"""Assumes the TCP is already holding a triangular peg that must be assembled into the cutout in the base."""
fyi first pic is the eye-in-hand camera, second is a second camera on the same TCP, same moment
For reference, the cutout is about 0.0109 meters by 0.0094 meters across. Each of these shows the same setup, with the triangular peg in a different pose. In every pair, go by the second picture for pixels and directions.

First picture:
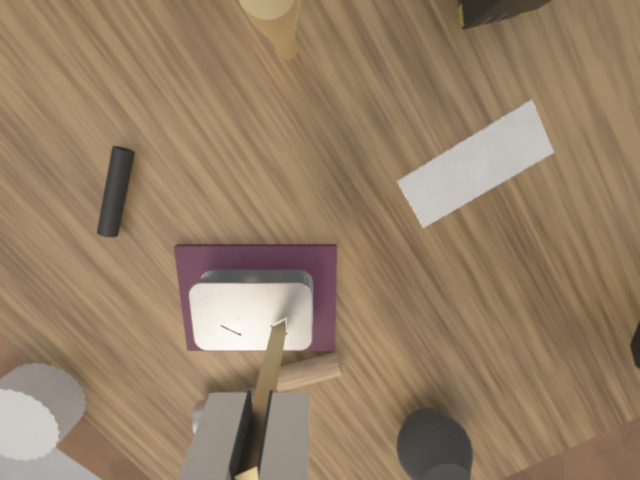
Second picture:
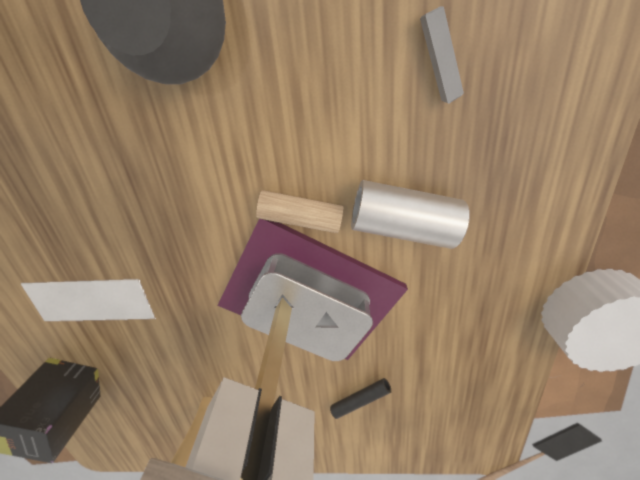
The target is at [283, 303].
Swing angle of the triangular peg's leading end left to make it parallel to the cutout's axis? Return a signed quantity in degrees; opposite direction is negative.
0
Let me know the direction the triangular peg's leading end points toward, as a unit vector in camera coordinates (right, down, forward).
[0.05, -0.48, 0.88]
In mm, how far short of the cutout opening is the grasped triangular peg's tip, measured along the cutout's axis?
0.9 mm

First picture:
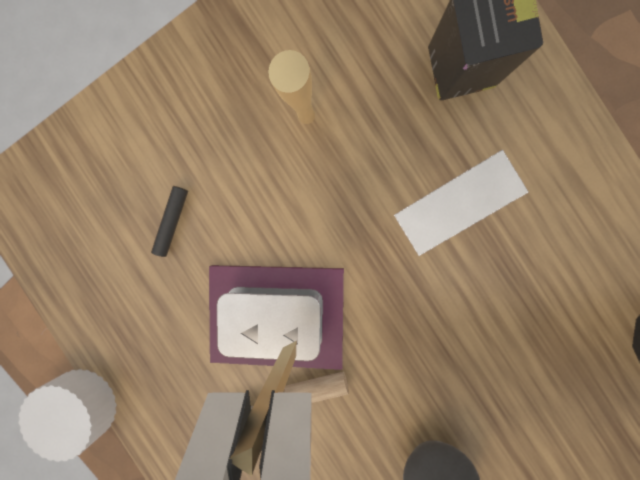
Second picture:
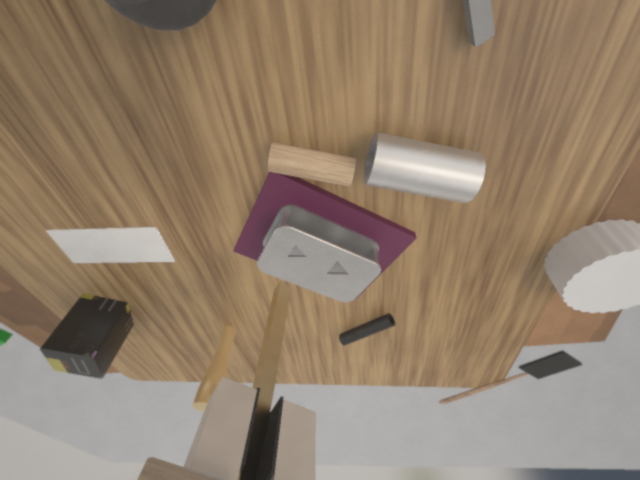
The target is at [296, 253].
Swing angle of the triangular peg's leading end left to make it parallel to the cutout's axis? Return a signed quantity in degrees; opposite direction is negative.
0
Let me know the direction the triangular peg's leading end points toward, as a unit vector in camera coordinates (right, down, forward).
[0.07, -0.67, 0.74]
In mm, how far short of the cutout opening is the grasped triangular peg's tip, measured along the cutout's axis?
23.7 mm

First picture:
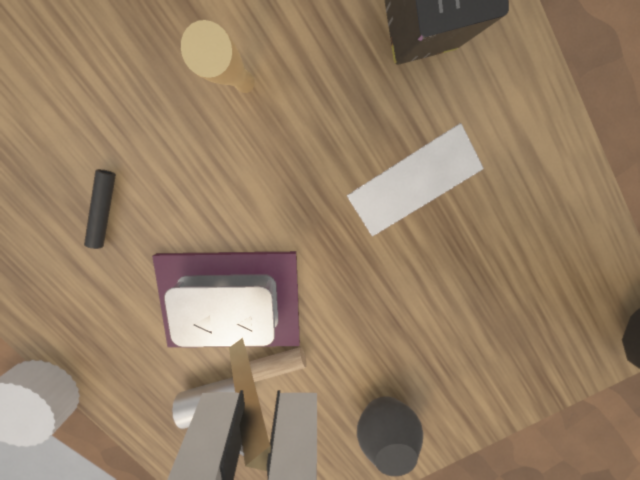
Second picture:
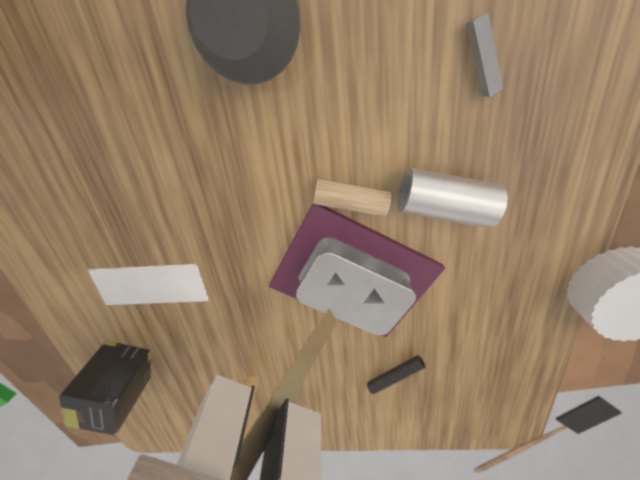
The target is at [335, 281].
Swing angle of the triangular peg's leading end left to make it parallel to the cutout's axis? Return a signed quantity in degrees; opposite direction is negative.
+21
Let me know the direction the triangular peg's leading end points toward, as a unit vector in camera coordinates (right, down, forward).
[0.41, -0.43, 0.80]
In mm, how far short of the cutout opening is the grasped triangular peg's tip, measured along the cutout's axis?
26.9 mm

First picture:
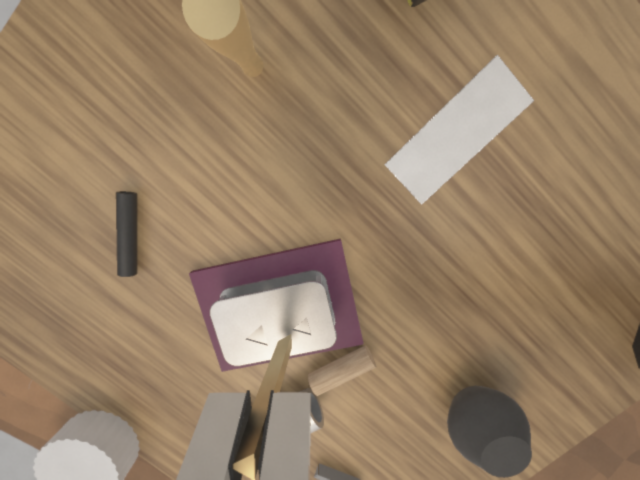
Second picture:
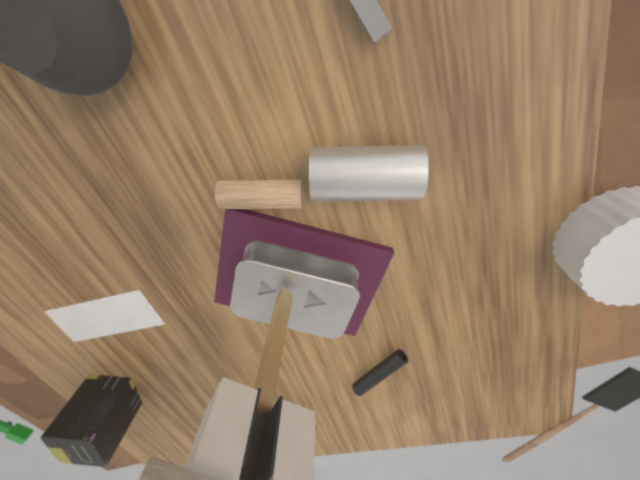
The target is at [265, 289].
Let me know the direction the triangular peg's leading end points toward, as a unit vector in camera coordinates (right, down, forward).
[0.08, -0.61, 0.79]
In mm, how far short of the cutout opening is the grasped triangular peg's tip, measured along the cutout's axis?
3.6 mm

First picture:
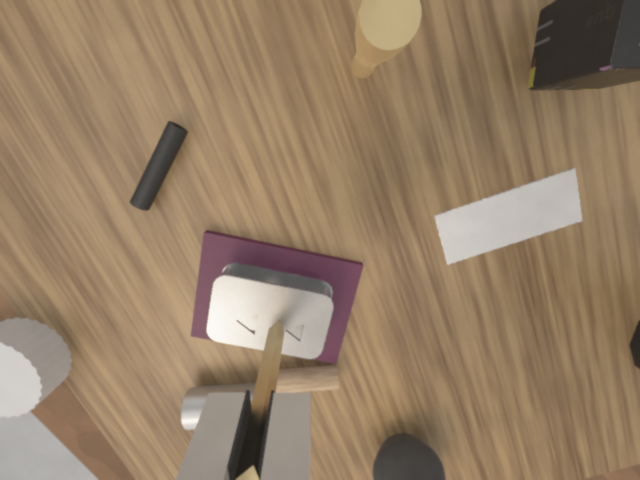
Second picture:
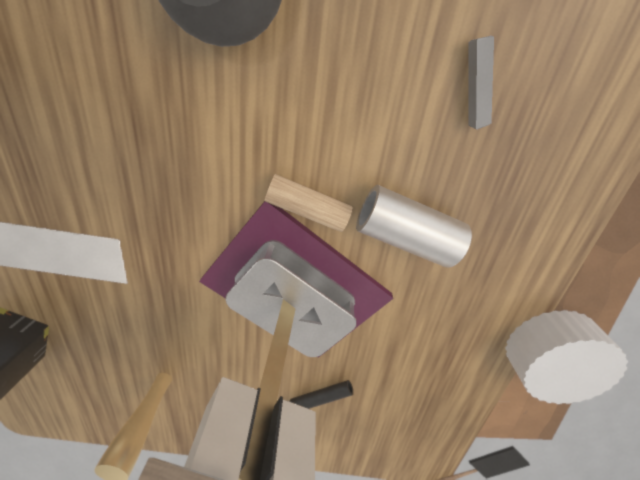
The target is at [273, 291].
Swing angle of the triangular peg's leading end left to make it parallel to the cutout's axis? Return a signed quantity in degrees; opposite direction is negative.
+1
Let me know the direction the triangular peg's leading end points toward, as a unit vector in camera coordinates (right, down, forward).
[0.07, -0.46, 0.88]
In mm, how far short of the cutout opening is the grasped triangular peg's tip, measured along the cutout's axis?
1.3 mm
